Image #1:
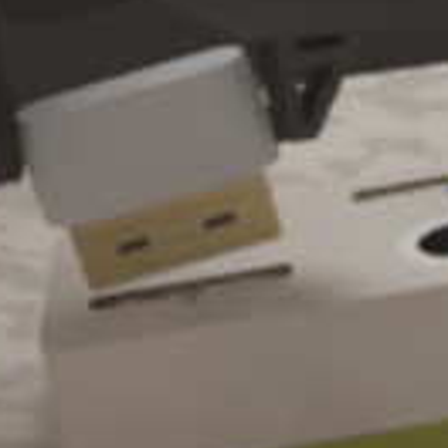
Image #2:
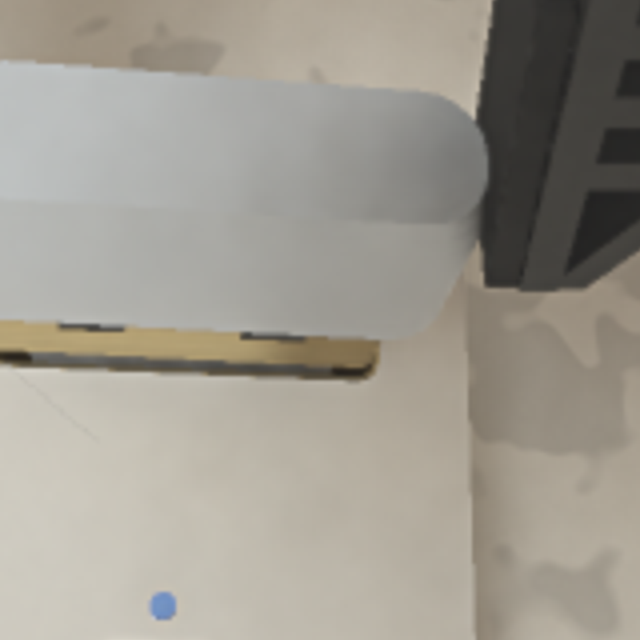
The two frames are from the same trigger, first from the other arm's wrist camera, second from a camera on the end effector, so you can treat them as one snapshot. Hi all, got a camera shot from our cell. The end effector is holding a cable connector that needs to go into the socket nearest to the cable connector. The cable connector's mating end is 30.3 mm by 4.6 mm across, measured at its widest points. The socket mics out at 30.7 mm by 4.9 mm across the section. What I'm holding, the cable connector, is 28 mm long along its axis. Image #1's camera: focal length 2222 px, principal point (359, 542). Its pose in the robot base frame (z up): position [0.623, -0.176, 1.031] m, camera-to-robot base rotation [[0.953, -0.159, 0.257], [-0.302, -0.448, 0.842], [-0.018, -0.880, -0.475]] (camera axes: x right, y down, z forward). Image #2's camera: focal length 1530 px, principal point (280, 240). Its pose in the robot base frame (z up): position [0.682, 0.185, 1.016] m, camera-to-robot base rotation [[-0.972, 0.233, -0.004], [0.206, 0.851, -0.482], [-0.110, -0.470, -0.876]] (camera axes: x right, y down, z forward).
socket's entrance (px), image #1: (191, 286)
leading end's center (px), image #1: (186, 260)
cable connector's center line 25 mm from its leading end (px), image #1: (135, 106)
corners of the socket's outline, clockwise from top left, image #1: (92, 298), (290, 263), (292, 274), (90, 310)
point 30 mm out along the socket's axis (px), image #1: (150, 96)
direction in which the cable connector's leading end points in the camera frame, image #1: [0.26, 0.85, 0.47]
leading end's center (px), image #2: (178, 332)
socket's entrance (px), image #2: (181, 340)
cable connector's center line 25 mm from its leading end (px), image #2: (208, 170)
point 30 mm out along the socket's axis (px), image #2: (169, 141)
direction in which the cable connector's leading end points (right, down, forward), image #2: [-0.13, 0.46, 0.88]
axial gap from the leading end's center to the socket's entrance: 3.8 mm
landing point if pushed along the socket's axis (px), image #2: (179, 352)
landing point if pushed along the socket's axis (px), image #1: (191, 284)

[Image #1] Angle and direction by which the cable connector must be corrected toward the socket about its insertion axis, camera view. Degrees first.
2° clockwise

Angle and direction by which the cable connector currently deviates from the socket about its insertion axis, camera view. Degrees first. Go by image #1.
2° counterclockwise

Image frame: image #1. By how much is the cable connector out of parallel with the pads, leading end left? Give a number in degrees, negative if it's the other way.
-8

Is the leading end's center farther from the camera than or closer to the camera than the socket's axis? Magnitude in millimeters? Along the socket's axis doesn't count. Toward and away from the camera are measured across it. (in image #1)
farther, 1.0 mm

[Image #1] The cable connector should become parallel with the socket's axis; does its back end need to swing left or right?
right

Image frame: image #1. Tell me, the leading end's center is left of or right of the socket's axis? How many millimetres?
right, 0.1 mm
